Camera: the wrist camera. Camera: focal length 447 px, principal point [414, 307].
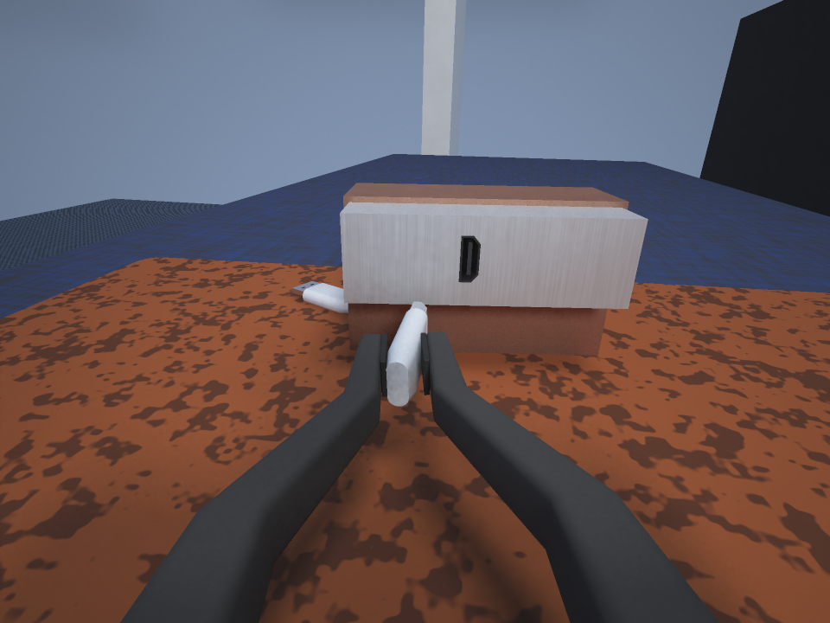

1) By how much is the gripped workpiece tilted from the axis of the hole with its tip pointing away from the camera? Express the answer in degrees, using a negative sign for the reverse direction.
+2
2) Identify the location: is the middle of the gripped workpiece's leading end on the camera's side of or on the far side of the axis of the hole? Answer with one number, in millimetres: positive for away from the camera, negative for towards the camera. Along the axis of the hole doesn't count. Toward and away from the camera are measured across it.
+16.6
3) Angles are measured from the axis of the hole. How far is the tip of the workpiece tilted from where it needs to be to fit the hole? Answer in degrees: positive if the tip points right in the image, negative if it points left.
+8°
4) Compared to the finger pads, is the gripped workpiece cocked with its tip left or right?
right
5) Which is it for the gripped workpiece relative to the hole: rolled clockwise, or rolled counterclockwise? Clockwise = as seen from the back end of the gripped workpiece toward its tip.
counterclockwise
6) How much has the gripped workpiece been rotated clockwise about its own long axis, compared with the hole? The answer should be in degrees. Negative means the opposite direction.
-2
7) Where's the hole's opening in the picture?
[469, 259]
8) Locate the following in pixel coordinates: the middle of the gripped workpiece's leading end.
[420, 321]
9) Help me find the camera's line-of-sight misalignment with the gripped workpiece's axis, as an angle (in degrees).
25°
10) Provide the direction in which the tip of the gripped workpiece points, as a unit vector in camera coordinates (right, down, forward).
[0.16, -0.37, 0.92]
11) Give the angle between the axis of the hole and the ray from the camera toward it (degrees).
18°
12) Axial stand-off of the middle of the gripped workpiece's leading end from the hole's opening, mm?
6.8 mm
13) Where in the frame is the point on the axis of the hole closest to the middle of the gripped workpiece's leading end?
[471, 265]
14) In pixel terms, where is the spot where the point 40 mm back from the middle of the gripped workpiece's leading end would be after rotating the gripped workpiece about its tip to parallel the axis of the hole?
[420, 387]
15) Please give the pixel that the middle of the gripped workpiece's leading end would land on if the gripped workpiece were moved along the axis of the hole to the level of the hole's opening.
[420, 312]
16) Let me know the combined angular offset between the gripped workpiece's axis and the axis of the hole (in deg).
8°
